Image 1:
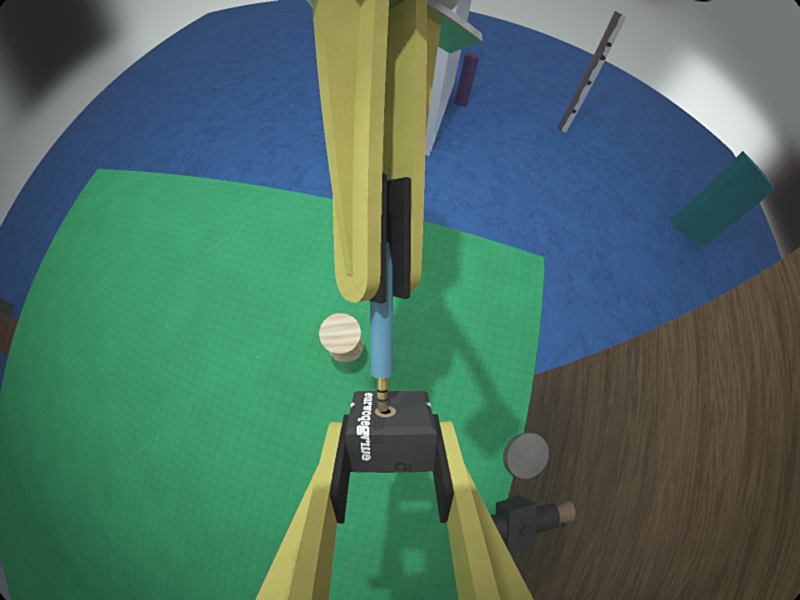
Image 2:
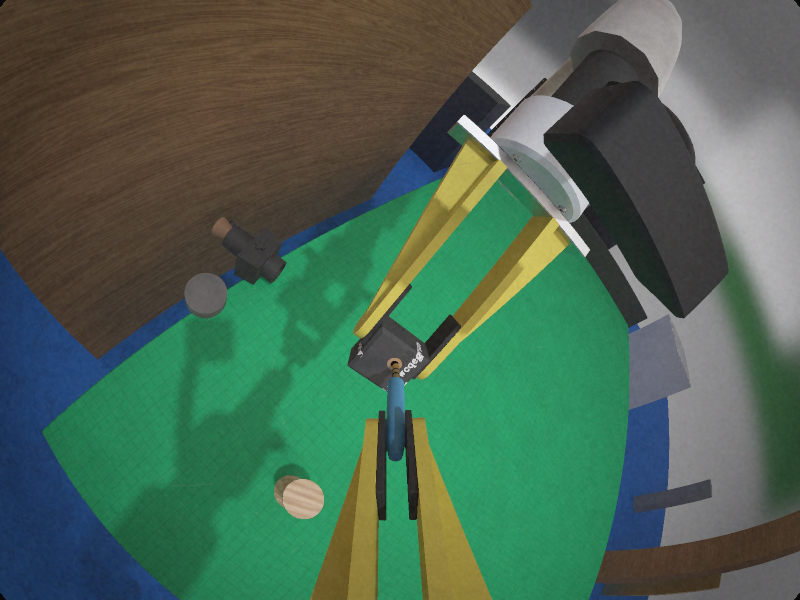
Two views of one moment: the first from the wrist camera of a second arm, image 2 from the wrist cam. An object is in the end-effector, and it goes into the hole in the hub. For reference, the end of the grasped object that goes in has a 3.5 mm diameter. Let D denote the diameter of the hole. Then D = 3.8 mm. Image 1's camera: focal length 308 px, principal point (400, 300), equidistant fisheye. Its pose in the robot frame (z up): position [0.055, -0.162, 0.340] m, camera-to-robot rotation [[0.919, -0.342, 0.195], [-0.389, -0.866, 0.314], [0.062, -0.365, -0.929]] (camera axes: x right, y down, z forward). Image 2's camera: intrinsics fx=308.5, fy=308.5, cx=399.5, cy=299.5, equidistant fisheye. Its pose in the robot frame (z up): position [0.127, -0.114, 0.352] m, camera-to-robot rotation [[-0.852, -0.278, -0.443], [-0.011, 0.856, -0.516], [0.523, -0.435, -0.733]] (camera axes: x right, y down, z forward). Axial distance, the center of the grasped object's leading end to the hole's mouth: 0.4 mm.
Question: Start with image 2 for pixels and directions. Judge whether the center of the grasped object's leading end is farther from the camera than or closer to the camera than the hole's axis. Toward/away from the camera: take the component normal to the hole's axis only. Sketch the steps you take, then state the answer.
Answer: Image 2: leading end at (395, 365), hole at (394, 364)
Image 1: leading end at (382, 410), hole at (385, 411)
Let g be the gap along the axis, d the offset away from image 2's camera, and s the offset to the right in image 2
s ≈ 0.6 mm
In image 2 it looks 0.9 mm out along the axis: 0.53 g + 0.85 d = 0.9
In image 1 it looks 0.4 mm out along the axis: 0.84 g + 0.42 d - 0.35 s = 0.4
Solving: g = 0.3 mm, d = 0.9 mm
Answer: farther

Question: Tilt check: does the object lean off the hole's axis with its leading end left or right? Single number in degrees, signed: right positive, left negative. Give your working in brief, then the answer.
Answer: Leading end at (395, 365)
50 mm back along its center line: (395, 444)
If it were straight, that would be at (398, 442)
The difference has a component of 2.8 px left
At about 2.94 px/mm, that's 2.8 / 2.94 = 1.0 mm
Its back end leans asin(1.0 / 50) = 1° that way, so its leading end points right
Answer: 1

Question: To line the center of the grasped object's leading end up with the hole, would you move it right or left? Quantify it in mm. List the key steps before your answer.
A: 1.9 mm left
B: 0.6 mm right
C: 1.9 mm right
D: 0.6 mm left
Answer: Leading end at (395, 365), hole at (394, 364)
Gap along the axis ≈ 0.4 mm
Pushed straight in, it lands at (395, 365)
Its miss has a component of 1.3 px right
Scale that way ≈ 2.11 px/mm
Offset = 1.3 / 2.11 = 0.6 mm
Answer: D

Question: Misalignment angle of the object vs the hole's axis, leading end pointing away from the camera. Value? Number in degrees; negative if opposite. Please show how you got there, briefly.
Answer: Leading end at (395, 365)
50 mm back along its center line: (395, 444)
If it were straight, that would be at (398, 442)
The difference has a component of 2.1 px farther from the camera
At about 1.95 px/mm, that's 2.1 / 1.95 = 1.1 mm
Its back end leans asin(1.1 / 50) = 1° that way, so its leading end points closer to the camera
Answer: -1
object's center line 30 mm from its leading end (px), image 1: (381, 326)
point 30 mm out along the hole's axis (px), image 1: (384, 328)
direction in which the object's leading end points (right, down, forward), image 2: [-0.01, -0.36, 0.93]
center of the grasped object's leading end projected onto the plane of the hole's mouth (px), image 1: (382, 411)
